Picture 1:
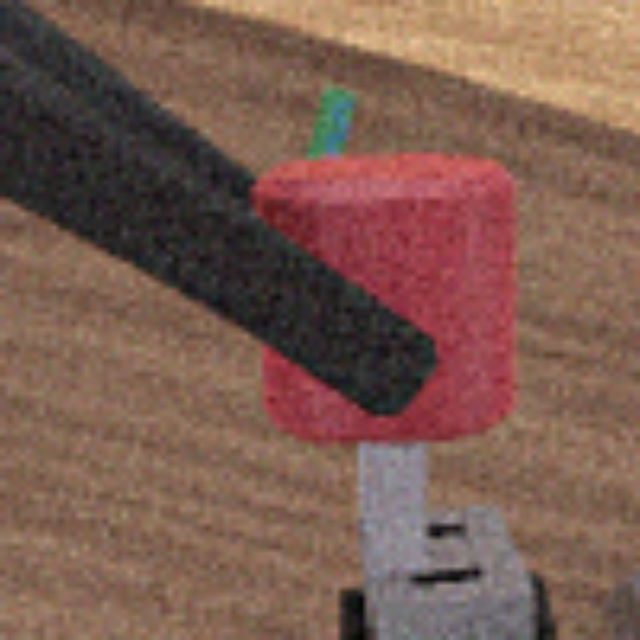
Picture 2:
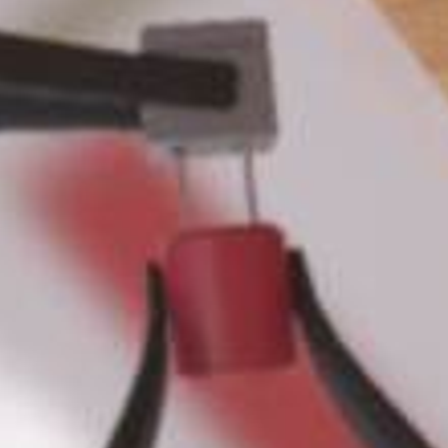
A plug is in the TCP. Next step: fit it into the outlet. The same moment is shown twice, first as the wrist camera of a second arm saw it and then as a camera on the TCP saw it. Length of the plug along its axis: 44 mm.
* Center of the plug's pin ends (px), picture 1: (392, 551)
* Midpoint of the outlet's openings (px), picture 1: (439, 553)
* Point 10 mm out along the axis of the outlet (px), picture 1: (434, 472)
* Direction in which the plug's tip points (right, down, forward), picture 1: [0.01, 0.91, 0.40]
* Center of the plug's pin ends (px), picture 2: (211, 146)
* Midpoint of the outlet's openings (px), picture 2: (211, 148)
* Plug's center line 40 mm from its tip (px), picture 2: (234, 355)
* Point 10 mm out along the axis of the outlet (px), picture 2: (215, 198)
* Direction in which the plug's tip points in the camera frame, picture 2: [-0.11, -0.99, 0.06]
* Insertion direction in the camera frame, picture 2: [-0.09, -0.99, 0.11]
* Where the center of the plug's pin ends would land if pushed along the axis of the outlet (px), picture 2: (211, 142)
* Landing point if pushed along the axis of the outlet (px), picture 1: (392, 558)
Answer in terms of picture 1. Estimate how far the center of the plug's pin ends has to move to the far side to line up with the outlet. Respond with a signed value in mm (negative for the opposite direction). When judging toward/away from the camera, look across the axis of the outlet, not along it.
1
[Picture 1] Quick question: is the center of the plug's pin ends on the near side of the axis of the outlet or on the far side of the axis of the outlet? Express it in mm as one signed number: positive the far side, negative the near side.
-1
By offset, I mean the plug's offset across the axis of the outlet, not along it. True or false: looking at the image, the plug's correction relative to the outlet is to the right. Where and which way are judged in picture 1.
True
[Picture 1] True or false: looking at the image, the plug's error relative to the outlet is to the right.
False
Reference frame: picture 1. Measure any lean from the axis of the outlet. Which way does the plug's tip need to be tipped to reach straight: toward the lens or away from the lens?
Away from the lens, by 1.8°.
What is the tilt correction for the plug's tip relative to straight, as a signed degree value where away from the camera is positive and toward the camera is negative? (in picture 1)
+1.8°
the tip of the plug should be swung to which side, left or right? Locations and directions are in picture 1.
right
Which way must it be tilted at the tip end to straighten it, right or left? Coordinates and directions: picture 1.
right
